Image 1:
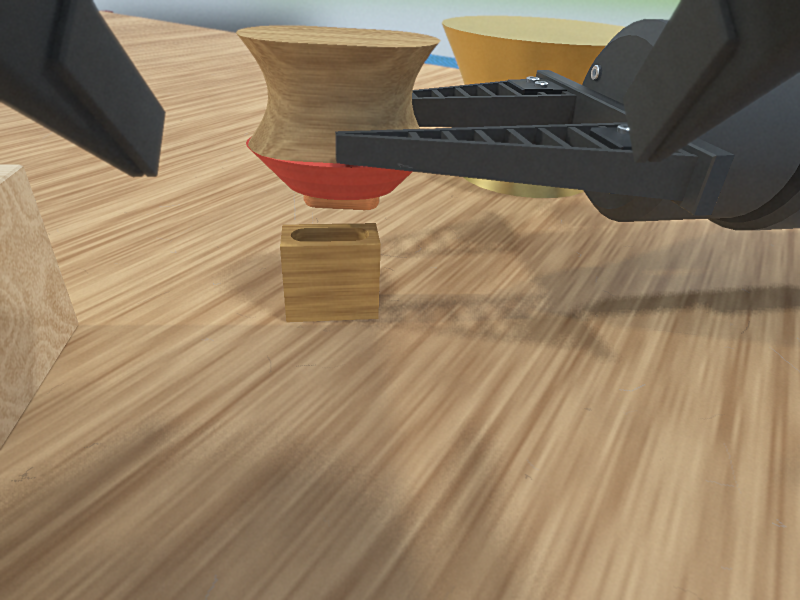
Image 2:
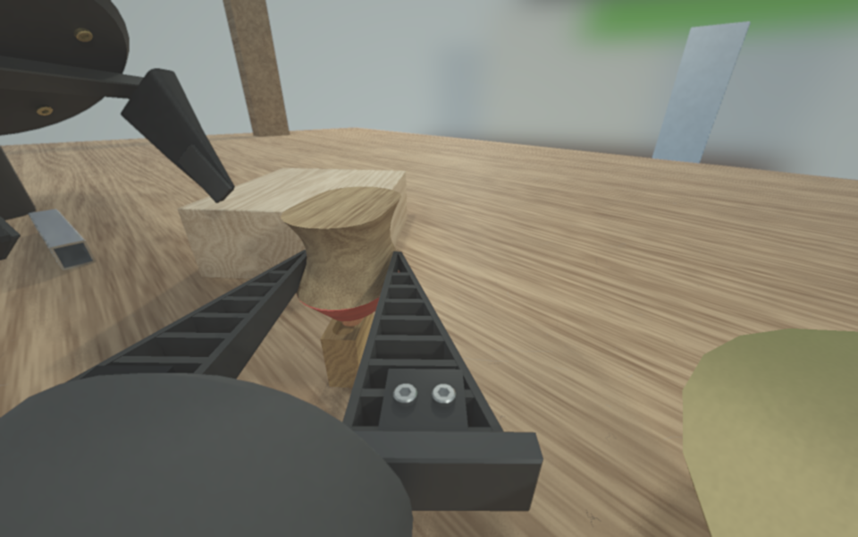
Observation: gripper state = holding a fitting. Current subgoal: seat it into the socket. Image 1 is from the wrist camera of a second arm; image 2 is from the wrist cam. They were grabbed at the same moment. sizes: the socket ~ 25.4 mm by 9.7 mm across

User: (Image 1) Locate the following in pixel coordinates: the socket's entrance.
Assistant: (330, 234)
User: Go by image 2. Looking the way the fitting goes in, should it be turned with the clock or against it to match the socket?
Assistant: Against it
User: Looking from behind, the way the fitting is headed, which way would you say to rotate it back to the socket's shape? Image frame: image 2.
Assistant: Counterclockwise.
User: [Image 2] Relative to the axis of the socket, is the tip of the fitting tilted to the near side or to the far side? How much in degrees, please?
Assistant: Far side, 0.2 degrees
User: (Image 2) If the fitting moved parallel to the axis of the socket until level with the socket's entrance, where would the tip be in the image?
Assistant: (360, 324)
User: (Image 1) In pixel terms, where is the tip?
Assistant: (341, 203)
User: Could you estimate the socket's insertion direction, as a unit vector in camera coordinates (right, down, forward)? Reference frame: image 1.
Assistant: [-0.04, 0.83, 0.55]
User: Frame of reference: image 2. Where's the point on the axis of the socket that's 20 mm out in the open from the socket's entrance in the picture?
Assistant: (343, 282)
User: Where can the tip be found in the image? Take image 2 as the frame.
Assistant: (359, 310)
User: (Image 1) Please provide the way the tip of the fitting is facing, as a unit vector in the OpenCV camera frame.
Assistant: [-0.04, 0.84, 0.54]
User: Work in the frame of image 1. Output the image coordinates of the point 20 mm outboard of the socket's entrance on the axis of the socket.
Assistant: (328, 175)
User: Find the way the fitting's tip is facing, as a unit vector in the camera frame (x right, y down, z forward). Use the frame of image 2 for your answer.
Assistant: [-0.02, 0.89, 0.46]
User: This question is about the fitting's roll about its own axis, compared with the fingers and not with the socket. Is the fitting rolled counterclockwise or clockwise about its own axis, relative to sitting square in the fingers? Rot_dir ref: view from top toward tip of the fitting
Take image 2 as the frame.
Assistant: Clockwise
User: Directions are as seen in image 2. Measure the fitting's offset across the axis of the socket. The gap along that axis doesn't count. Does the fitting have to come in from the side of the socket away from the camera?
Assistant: No
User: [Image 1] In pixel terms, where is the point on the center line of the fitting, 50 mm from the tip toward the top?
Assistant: (339, 36)
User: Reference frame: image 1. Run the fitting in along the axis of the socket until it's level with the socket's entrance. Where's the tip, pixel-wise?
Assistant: (341, 224)
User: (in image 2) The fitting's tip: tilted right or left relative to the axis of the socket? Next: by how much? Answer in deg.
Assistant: Left, 0.4 degrees
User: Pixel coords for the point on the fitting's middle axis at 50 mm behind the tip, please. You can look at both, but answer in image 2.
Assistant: (347, 204)
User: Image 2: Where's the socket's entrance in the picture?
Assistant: (348, 318)
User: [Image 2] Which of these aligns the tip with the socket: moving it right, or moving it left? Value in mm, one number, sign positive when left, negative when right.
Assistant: 5.2
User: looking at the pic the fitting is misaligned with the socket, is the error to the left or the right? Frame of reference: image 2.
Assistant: to the right
